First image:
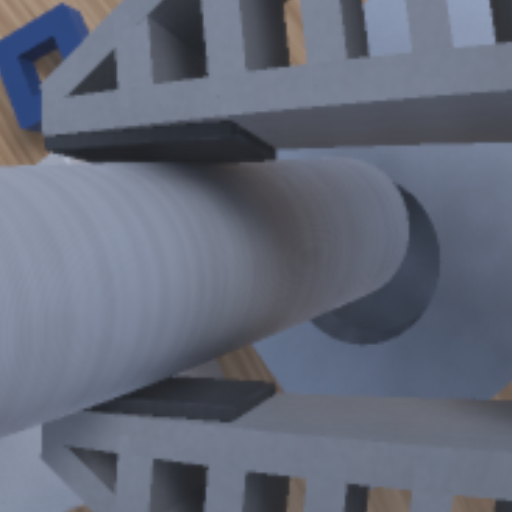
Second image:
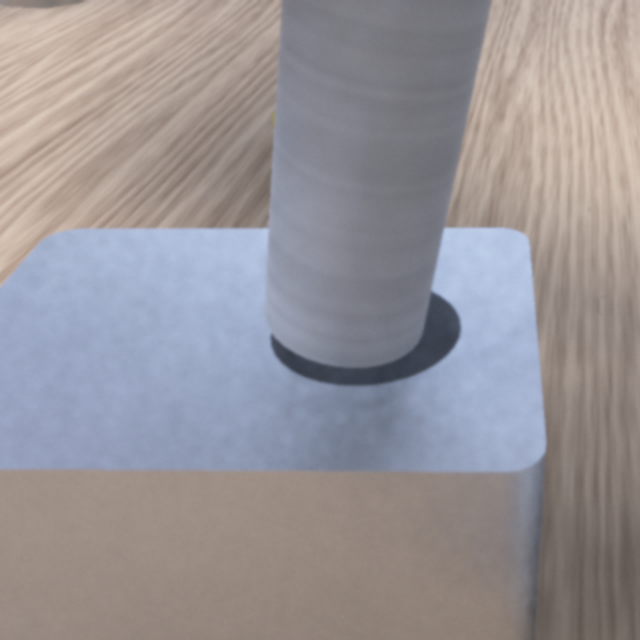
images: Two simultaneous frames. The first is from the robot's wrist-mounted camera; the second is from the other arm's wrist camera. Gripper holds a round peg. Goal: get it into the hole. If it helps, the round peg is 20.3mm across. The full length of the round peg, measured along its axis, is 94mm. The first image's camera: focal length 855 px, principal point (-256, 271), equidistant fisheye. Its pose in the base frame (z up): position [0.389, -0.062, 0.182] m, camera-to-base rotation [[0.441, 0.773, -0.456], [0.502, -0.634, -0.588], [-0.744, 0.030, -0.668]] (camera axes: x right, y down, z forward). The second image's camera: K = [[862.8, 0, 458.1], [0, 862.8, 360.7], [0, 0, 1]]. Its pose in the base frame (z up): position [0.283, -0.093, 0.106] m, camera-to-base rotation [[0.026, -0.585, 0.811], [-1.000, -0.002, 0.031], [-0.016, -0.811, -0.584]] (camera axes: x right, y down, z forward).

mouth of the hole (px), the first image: (362, 260)
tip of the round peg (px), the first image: (347, 227)
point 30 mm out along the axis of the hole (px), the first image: (336, 264)
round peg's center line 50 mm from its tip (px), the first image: (192, 260)
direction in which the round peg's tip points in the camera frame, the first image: [0.86, -0.11, 0.50]
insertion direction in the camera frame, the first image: [0.74, -0.03, 0.67]
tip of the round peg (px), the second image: (345, 314)
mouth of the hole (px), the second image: (366, 328)
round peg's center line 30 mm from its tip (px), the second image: (375, 91)
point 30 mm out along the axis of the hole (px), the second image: (346, 111)
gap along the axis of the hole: 5.3 mm
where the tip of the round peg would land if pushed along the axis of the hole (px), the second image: (348, 348)
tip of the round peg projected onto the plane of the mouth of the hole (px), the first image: (352, 228)

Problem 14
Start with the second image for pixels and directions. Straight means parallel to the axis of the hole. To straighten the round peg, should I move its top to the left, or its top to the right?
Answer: Top to the left

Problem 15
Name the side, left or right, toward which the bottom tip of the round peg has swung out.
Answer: left

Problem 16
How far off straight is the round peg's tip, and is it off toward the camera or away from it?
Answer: 6°, away from the camera

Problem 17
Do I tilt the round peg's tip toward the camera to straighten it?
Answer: Yes.

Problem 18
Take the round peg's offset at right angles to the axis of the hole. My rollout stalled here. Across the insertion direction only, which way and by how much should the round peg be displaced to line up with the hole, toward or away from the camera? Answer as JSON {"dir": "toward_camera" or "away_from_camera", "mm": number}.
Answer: {"dir": "away_from_camera", "mm": 4.4}
